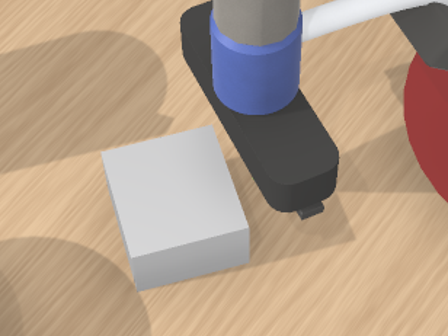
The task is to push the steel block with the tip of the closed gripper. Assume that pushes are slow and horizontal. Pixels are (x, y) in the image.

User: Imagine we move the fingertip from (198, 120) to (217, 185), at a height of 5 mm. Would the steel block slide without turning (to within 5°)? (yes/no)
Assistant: no
